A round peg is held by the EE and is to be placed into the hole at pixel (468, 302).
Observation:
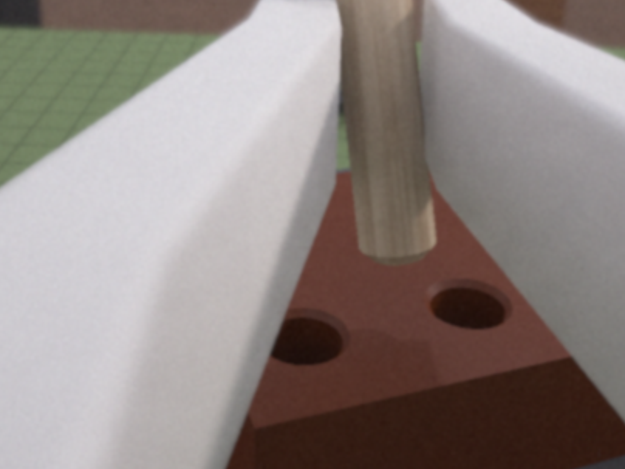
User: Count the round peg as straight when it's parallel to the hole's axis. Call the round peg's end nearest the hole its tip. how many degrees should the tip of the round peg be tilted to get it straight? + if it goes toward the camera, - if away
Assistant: -11°

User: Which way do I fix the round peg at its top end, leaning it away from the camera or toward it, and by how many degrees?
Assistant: Toward the camera, 11°

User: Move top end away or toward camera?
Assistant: toward

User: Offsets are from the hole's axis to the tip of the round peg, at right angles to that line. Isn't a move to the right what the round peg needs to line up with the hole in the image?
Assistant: Yes

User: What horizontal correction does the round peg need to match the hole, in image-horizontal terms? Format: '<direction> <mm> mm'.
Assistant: right 10 mm

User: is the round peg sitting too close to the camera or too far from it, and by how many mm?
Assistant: too close to the camera, 8 mm

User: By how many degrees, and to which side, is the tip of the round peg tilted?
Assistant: 10° to the right
